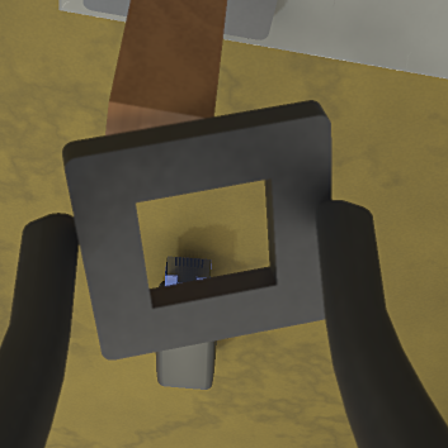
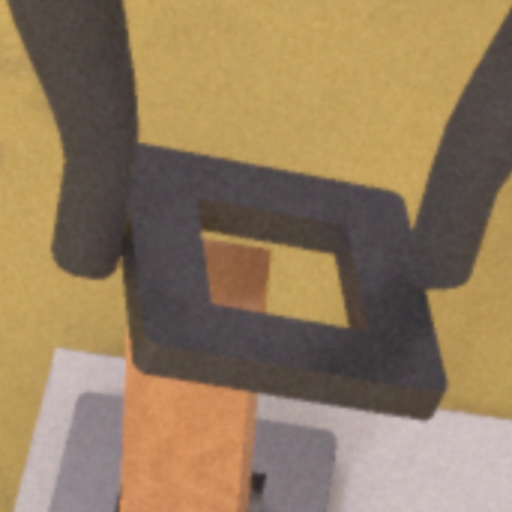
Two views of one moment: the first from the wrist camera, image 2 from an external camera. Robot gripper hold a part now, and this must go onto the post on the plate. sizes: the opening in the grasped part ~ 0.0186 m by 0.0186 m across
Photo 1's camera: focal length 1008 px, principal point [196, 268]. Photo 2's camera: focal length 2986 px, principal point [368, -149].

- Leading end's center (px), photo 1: [203, 227]
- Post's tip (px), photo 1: [155, 148]
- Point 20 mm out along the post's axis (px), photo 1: [138, 254]
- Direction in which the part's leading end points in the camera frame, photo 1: [-0.18, -0.59, 0.79]
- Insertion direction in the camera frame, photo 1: [0.09, -0.77, 0.63]
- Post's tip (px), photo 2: [200, 288]
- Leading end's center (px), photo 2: [268, 293]
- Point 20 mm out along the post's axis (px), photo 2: [206, 183]
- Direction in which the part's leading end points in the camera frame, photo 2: [-0.33, 0.81, 0.47]
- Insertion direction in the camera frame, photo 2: [-0.08, 0.70, 0.71]
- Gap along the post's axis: 8.6 mm
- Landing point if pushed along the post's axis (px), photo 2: [264, 337]
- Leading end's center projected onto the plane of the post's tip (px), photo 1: [208, 184]
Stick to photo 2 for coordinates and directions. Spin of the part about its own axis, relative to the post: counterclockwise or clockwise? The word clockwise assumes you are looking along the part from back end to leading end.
Counterclockwise
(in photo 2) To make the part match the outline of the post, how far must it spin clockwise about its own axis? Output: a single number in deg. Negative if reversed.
13
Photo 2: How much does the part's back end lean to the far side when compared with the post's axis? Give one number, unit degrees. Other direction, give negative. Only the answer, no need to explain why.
15
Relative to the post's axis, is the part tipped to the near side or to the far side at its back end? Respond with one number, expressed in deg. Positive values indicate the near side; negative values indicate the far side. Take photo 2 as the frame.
-15
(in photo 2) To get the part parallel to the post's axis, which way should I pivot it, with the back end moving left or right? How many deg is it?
15° left
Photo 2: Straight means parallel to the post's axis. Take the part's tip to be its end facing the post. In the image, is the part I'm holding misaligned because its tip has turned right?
No
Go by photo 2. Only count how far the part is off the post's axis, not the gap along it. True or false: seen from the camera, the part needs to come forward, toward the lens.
False
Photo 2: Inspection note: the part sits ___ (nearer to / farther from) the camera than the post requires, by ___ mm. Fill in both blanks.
Nearer to, 6.4 mm
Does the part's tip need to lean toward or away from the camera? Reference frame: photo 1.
It needs to lean toward the camera.
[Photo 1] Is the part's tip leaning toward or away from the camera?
It's leaning away from the camera.
